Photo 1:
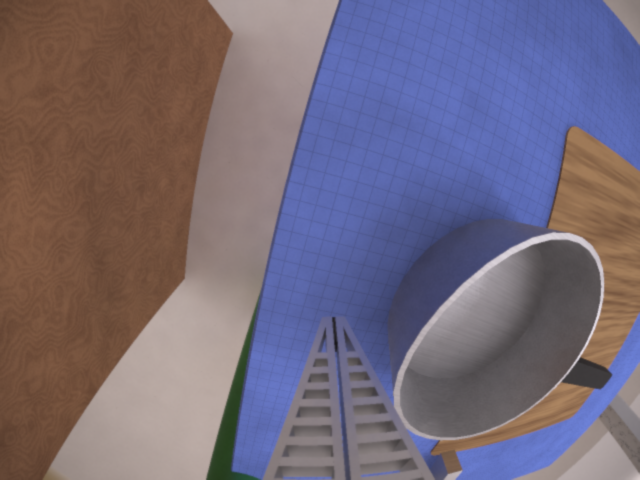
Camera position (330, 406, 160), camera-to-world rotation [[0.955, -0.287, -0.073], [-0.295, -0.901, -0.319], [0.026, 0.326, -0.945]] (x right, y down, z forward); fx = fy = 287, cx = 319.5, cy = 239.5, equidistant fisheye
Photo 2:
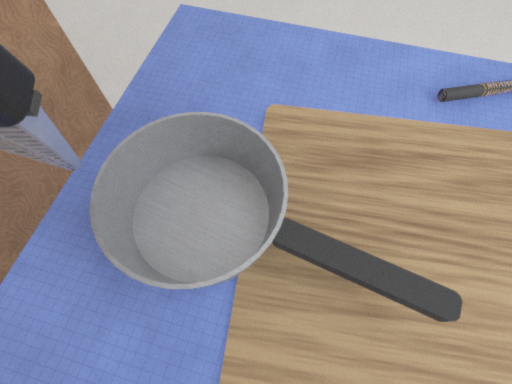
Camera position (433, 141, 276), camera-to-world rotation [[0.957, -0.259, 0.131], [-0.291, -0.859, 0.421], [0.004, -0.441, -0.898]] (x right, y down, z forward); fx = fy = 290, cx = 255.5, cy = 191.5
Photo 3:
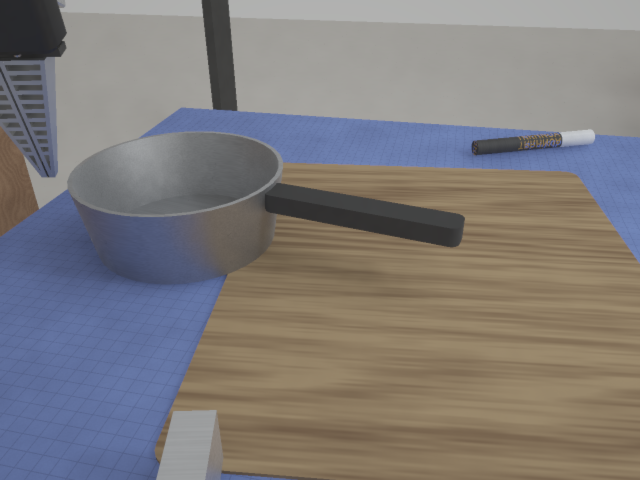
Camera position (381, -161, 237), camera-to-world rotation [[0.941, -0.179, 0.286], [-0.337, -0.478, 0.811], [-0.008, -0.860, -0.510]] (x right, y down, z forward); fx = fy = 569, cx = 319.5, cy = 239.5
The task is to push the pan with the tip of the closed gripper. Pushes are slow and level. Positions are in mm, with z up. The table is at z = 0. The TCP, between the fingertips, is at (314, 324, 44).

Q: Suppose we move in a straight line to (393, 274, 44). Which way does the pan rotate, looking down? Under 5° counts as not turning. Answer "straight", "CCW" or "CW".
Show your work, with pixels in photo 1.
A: The push goes from (333, 322) to (478, 343).
In photo 1, it goes mostly right.
The center of mass is at (496, 328). Projected to the push's height, it's at (512, 347).
The push's line passes through the center of mass.
Pushing right, through the center of mass, slides it with almost no turn.
Answer: straight

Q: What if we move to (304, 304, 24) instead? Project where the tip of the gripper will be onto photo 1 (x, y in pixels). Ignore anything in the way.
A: (323, 332)

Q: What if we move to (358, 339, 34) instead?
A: (407, 262)
